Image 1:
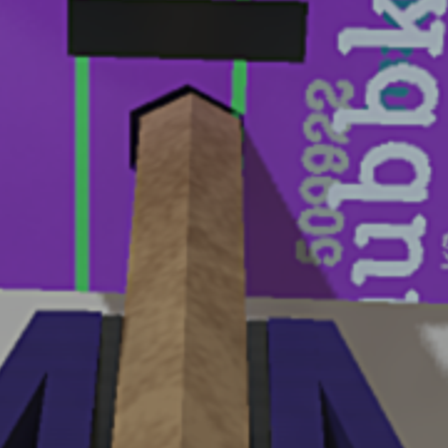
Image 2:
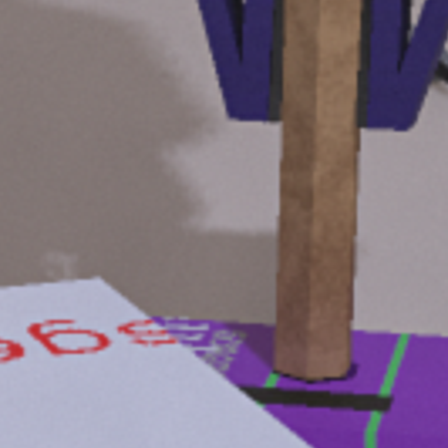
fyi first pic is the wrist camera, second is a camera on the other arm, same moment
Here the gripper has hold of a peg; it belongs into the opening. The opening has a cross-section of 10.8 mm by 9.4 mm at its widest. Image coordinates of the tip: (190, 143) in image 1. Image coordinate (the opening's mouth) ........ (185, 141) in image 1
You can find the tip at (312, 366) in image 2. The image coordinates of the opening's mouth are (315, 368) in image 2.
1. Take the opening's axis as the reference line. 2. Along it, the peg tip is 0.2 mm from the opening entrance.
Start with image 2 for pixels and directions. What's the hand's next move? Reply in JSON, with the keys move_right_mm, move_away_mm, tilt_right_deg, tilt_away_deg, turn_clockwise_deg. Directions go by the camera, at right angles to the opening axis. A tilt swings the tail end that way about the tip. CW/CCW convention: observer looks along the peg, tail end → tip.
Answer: {"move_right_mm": 0.3, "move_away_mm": -0.1, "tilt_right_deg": 0, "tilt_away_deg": 0, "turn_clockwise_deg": 0}
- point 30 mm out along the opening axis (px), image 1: (181, 366)
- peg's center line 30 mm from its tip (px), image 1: (183, 369)
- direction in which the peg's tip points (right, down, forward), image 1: [0.04, -0.39, 0.92]
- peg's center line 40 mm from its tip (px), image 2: (325, 17)
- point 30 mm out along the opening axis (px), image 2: (322, 109)
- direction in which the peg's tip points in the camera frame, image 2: [-0.03, 0.94, 0.33]
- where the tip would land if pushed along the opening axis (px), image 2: (312, 368)
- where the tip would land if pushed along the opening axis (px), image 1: (190, 142)
